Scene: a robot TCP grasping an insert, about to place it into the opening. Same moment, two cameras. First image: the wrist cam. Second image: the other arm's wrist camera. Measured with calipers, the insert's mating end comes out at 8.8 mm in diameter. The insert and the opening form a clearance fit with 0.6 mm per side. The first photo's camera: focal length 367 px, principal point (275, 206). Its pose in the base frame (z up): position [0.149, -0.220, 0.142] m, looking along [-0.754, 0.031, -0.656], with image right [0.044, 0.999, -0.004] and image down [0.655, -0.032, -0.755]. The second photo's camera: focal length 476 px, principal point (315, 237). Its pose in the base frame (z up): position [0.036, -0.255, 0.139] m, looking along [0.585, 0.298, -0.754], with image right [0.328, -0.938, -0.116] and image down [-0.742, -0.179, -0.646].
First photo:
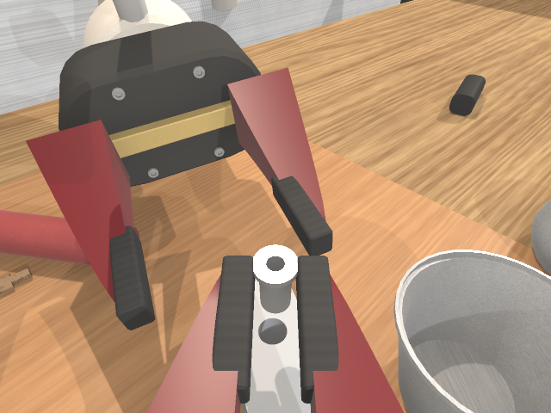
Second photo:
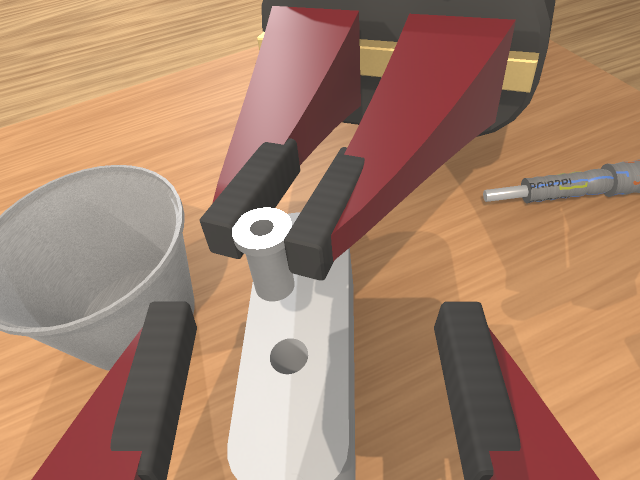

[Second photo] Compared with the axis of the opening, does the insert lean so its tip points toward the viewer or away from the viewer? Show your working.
If it were straight, the insert would be seen about 37° from end-on
It's seen about 41° from end-on
Its rear end leans 41 - 37 = 4° away from the viewer, so its tip points toward the viewer
=> Toward

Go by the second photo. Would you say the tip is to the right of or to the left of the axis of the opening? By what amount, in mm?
2.1 mm right

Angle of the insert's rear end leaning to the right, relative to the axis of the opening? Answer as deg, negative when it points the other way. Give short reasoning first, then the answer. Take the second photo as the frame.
Tip at (274, 285)
10 mm back along its center line: (268, 254)
If it were straight, that would be at (266, 258)
The difference has a component of 2.7 px to the right
At about 4.86 px/mm, that's 2.7 / 4.86 = 0.6 mm
Its rear end leans asin(0.6 / 10) = 3° that way, so its tip points to the left
=> 3

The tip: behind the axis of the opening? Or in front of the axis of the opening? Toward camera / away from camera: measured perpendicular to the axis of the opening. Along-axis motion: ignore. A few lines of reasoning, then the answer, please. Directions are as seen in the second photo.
The second photo: tip at (274, 285), opening at (288, 355)
The first photo: tip at (275, 299), opening at (272, 331)
Let g be the gap along the axis, d the offset away from the second photo's camera, and s the offset to the right in the second photo
s ≈ 2.1 mm
In the second photo it looks 15.4 mm out along the axis: 0.47 g + 0.88 d - 0.02 s = 15.4
In the first photo it looks 8.6 mm out along the axis: 0.5 g - 0.67 d - 0.54 s = 8.6
Solving: g = 25.1 mm, d = 4.2 mm
=> Behind
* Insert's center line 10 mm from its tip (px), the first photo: (275, 280)
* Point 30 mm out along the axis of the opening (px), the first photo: (271, 275)
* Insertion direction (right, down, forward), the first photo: [0.00, 0.75, 0.66]
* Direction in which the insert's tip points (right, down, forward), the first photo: [0.00, 0.69, 0.72]
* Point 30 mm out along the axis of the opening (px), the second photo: (266, 289)
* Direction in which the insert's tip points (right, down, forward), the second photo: [0.09, 0.71, 0.70]
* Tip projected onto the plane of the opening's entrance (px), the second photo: (292, 339)
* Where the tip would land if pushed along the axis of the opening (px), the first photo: (275, 343)
